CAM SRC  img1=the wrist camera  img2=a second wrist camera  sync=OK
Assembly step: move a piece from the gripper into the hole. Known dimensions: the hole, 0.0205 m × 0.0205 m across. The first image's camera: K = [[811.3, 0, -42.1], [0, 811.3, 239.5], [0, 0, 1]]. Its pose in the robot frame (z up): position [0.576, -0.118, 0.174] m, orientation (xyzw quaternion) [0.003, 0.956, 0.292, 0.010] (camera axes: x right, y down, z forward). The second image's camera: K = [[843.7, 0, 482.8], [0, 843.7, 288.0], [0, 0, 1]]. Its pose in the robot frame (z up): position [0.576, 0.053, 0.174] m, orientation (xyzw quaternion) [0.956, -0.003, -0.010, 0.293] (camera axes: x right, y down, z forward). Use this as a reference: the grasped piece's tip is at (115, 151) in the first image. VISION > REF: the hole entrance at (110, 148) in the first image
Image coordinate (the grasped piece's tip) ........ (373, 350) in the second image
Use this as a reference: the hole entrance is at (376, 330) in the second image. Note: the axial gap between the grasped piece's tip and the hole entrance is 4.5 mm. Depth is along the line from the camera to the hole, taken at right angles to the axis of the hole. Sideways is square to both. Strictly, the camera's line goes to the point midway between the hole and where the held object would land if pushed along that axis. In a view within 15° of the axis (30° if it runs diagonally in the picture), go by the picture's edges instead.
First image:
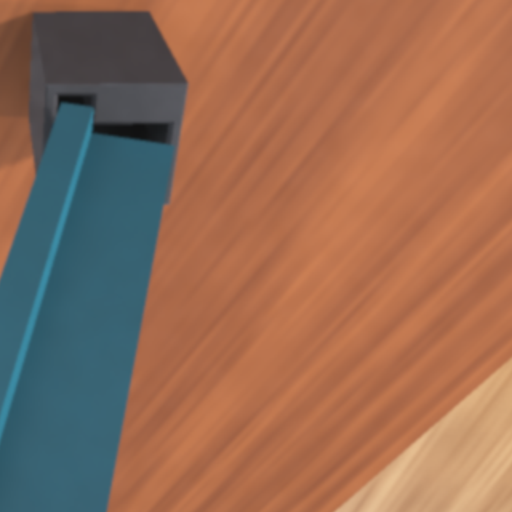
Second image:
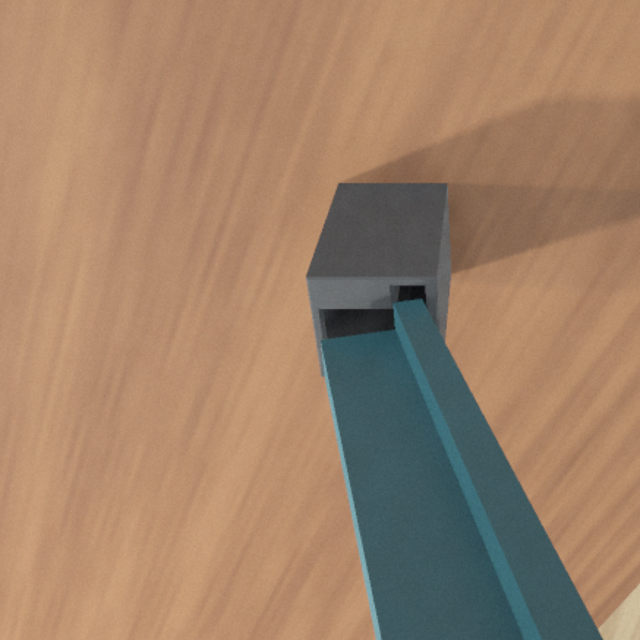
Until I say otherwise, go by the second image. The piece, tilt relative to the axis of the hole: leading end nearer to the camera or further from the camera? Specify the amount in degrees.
further, 16°
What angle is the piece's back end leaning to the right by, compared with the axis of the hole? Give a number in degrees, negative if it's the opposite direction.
12
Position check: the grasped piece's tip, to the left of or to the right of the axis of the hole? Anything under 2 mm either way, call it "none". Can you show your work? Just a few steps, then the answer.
Leading end at (373, 350), hole at (376, 330)
Gap along the axis ≈ 4.5 mm
Pushed straight in, it lands at (376, 336)
Its miss has a component of 1.7 px to the right
Scale that way ≈ 5.04 px/mm
Offset = 1.7 / 5.04 = 0.3 mm
Answer: none
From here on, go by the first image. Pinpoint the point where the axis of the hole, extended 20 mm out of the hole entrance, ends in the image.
(127, 204)
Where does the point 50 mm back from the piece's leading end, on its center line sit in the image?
(56, 379)
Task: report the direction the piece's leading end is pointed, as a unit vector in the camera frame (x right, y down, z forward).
[0.29, -0.70, 0.65]
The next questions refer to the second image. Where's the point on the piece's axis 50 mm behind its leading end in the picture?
(422, 495)
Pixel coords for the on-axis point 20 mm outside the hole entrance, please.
(362, 397)
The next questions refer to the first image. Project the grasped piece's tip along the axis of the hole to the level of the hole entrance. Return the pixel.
(111, 140)
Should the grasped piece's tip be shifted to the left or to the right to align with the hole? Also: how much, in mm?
left, 0.6 mm
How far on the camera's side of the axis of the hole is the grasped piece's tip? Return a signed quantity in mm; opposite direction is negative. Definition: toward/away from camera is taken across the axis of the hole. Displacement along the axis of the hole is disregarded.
1.5
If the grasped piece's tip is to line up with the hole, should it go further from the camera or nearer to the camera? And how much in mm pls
further, 1.5 mm
